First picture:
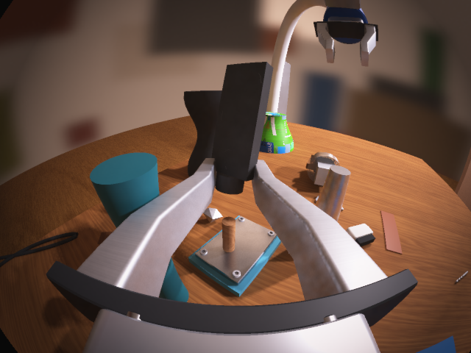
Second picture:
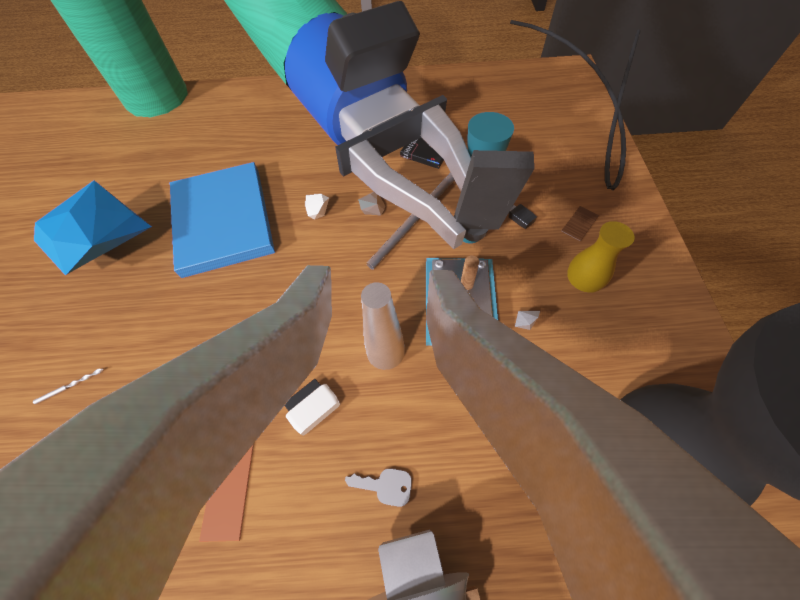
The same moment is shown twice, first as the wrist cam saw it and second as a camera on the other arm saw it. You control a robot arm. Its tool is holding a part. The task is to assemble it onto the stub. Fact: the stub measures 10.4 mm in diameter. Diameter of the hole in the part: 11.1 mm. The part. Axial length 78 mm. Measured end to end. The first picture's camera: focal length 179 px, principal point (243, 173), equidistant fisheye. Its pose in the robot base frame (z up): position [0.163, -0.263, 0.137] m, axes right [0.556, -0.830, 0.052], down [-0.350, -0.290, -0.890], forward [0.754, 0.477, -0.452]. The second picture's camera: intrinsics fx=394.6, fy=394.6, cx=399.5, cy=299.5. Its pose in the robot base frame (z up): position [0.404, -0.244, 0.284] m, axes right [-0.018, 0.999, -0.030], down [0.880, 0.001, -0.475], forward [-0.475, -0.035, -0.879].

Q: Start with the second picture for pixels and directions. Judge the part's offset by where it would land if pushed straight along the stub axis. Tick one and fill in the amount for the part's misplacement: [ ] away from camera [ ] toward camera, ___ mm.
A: Away from camera, 3.3 mm

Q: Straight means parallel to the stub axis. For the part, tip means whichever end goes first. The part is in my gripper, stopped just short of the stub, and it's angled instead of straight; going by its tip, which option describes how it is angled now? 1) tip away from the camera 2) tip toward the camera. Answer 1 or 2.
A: 1

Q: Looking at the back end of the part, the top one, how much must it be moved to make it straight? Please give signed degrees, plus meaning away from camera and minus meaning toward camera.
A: +14°

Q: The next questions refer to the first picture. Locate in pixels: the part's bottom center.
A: (228, 189)

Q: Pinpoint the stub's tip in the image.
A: (228, 221)

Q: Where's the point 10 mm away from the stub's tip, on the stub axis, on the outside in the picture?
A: (228, 211)

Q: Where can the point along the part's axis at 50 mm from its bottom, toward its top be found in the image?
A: (241, 109)

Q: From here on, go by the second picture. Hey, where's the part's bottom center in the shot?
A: (473, 229)

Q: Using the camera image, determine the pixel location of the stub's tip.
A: (472, 261)

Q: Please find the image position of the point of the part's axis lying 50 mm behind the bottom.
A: (490, 190)

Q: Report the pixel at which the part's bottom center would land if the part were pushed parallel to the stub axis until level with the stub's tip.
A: (467, 256)

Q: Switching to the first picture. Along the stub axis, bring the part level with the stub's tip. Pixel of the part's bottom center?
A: (228, 225)
